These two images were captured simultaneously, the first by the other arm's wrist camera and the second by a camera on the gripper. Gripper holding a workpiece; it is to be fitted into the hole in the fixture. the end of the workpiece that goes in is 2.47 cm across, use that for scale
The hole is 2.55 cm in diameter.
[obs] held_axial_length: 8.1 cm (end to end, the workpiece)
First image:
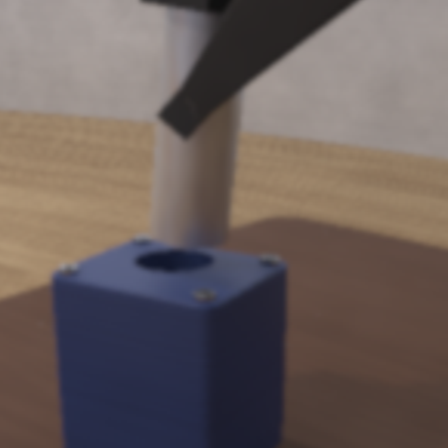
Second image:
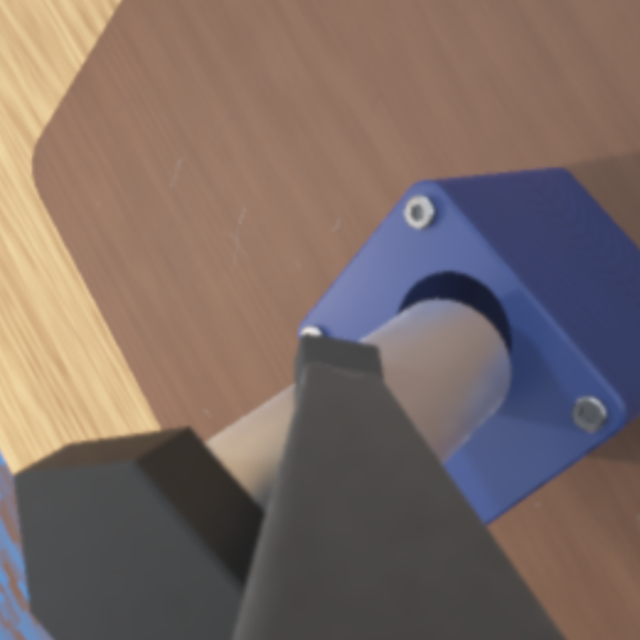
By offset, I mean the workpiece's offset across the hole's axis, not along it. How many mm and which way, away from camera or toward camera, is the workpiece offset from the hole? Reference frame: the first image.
2.0 mm toward the camera.
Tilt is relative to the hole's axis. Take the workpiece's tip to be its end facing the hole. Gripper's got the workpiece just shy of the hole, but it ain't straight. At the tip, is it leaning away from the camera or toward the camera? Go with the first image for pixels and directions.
Away
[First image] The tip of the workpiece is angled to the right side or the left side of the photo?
It is angled to the left side.
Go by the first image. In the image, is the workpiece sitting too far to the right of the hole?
Yes
